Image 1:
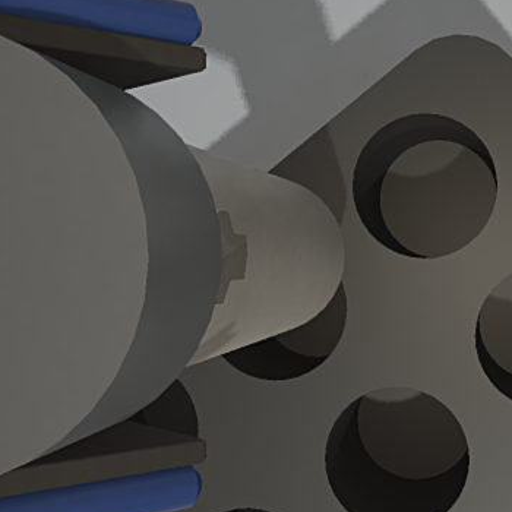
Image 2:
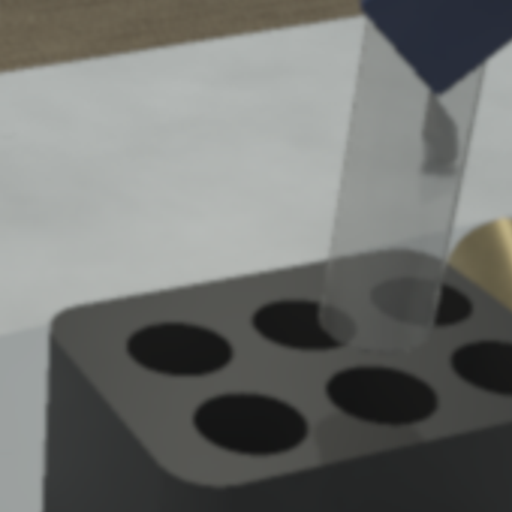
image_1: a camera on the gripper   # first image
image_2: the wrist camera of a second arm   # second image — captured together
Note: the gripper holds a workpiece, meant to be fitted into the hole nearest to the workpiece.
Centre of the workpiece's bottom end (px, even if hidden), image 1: (269, 255)
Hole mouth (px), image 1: (275, 308)
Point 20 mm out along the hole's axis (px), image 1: (241, 316)
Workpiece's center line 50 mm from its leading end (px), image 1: (128, 255)
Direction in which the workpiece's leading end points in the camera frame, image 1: [0.04, 0.00, 1.00]
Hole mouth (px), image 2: (381, 394)
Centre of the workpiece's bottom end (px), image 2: (374, 328)
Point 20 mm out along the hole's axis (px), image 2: (398, 306)
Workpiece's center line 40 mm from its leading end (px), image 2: (410, 127)
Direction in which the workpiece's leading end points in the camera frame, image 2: [-0.02, 0.82, 0.57]
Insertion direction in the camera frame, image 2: [-0.02, 0.82, 0.57]
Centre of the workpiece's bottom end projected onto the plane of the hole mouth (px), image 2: (358, 412)
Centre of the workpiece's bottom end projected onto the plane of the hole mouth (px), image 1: (298, 255)
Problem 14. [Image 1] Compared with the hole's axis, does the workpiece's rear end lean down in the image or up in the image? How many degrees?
0.0 degrees
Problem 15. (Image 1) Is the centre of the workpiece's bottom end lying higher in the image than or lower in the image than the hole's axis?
Higher
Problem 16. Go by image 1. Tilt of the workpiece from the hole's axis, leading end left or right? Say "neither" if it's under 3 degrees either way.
neither
